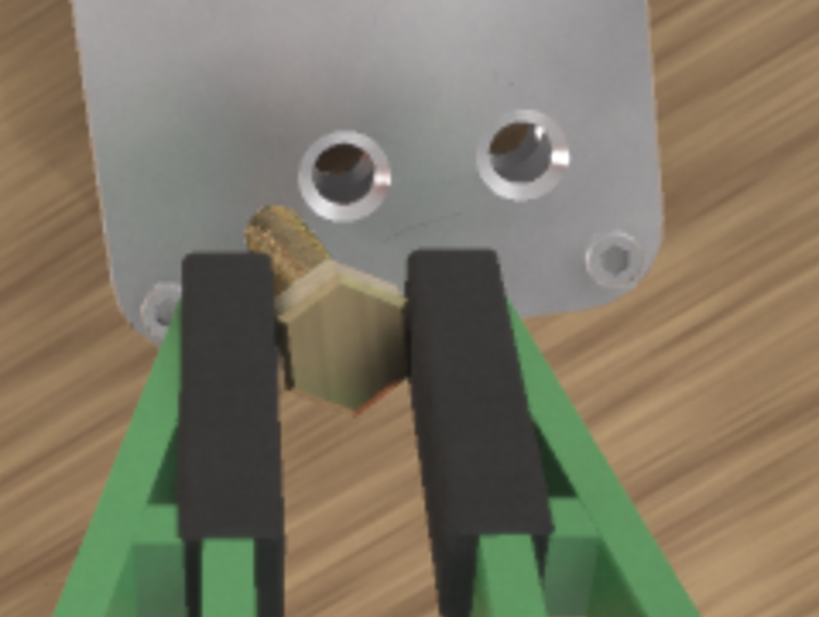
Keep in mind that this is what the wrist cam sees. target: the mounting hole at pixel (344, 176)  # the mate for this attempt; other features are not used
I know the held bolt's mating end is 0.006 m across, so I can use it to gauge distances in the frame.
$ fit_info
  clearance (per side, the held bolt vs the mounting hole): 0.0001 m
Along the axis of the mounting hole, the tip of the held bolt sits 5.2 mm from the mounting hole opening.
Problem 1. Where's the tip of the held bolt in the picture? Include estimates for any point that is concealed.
(275, 234)

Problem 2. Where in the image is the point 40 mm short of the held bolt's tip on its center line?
(344, 342)

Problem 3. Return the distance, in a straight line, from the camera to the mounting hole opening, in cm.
16.7 cm

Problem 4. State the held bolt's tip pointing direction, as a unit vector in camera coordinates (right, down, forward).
[-0.09, -0.15, 0.98]

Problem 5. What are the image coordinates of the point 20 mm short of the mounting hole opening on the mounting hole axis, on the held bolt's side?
(360, 226)

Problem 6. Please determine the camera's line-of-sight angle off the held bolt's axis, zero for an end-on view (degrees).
13°

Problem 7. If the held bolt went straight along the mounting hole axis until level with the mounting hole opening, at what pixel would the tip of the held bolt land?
(273, 221)

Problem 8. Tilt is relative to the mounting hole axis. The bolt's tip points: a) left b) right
a

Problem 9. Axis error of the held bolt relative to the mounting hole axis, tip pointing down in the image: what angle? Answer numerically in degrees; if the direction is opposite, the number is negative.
+3

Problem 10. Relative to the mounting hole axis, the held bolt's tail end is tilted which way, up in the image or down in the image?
Up

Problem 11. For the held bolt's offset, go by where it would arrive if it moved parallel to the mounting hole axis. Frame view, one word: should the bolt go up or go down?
up

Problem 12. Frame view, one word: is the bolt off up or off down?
down
